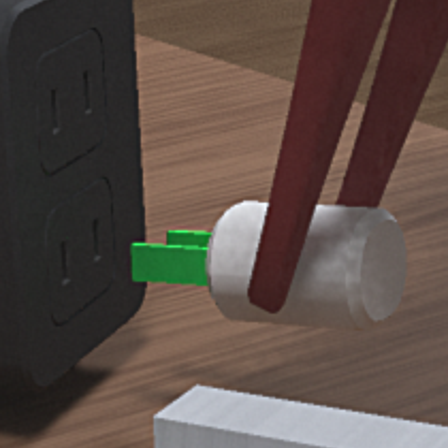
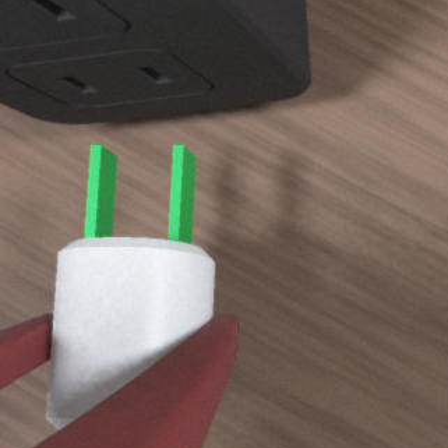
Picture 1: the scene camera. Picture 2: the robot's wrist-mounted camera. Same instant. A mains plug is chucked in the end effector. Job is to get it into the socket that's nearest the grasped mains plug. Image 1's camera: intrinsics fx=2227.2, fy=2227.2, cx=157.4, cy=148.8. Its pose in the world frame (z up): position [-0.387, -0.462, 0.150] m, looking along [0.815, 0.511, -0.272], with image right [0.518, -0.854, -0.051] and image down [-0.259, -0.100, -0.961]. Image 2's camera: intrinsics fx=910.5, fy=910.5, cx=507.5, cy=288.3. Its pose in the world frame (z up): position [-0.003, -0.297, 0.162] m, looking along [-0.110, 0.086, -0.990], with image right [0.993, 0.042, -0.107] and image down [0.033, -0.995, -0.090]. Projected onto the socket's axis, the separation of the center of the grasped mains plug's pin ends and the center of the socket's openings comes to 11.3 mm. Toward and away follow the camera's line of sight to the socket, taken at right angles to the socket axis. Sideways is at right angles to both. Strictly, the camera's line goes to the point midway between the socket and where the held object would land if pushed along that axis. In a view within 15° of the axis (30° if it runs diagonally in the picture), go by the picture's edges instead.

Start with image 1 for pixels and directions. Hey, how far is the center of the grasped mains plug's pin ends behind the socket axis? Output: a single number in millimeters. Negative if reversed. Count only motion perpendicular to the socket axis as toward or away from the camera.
+4
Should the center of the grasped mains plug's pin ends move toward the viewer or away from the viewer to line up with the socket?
toward
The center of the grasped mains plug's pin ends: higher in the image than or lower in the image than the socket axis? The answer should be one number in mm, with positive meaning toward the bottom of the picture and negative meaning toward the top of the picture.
0
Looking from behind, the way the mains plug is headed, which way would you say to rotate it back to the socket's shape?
Counterclockwise.
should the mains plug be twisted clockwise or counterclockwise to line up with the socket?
counterclockwise
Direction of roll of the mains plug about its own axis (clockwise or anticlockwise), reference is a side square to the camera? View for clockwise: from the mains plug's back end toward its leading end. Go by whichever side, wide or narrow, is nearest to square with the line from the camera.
anticlockwise
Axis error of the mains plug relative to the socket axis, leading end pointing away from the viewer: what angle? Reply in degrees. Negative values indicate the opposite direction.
+6
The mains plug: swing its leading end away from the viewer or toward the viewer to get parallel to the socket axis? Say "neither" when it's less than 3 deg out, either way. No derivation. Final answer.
toward
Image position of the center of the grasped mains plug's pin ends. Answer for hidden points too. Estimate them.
[150, 254]
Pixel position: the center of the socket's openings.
[81, 250]
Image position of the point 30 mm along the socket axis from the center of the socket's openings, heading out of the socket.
[241, 265]
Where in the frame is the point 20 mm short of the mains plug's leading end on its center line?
[253, 261]
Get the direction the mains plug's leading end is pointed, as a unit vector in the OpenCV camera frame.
[-0.87, -0.03, 0.49]
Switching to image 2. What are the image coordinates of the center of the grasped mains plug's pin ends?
[145, 148]
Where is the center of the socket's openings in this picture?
[114, 80]
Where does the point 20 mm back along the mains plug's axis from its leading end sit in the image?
[137, 273]
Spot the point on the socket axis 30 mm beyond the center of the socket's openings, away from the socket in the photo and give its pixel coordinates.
[123, 267]
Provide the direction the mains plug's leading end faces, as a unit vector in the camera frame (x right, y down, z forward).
[0.00, -0.99, 0.15]
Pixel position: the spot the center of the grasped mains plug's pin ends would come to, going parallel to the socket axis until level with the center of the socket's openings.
[141, 79]
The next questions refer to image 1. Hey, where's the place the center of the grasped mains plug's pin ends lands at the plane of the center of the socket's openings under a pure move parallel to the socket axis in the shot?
[91, 249]
